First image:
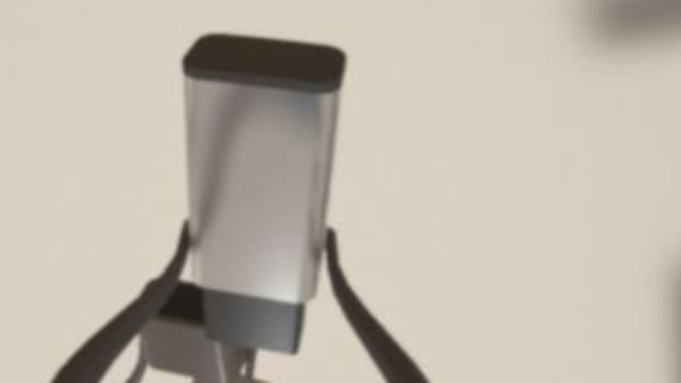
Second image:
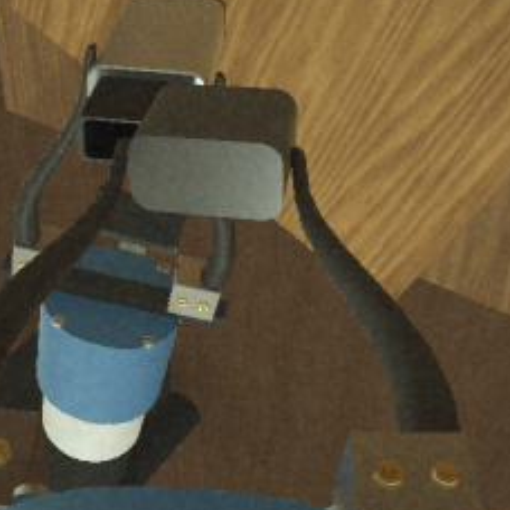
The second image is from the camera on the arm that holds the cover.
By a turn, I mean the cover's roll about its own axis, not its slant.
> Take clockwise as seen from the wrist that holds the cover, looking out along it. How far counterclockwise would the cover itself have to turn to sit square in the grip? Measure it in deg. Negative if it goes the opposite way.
-5

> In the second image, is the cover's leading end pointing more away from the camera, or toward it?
away

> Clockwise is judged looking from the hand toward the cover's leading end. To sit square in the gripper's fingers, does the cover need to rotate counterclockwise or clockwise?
clockwise

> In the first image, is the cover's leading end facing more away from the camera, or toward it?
toward

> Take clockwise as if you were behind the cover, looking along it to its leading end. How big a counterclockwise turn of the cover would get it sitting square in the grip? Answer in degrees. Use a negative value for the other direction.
-5

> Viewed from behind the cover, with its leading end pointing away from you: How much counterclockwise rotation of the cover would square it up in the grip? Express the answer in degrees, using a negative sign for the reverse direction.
-5
